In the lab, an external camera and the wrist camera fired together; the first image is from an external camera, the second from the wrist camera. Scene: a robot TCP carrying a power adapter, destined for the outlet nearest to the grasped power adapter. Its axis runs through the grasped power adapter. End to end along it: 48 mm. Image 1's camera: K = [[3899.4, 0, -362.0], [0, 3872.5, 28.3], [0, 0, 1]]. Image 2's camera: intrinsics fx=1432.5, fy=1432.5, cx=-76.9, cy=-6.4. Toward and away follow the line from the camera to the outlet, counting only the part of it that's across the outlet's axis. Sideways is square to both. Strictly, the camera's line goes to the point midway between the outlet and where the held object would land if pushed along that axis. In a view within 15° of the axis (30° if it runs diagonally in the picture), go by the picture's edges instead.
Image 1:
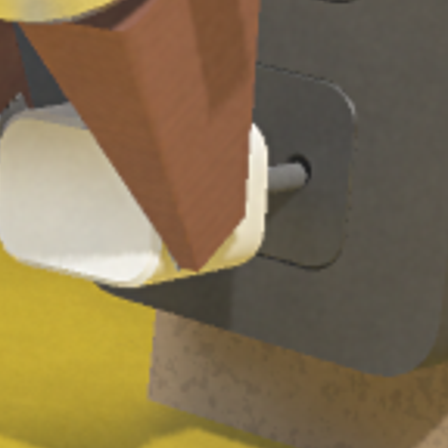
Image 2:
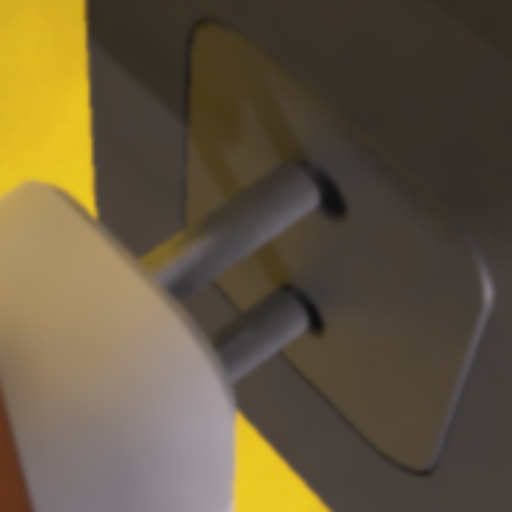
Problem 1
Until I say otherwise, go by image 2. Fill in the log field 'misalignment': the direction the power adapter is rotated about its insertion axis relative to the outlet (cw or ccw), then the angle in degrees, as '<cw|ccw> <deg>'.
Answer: ccw 3

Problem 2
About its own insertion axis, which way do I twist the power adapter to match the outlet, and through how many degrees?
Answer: Clockwise, through 3 degrees.

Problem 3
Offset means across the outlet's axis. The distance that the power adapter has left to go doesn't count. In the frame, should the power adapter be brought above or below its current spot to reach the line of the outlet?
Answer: Below

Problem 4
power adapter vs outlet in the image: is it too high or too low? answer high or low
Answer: high
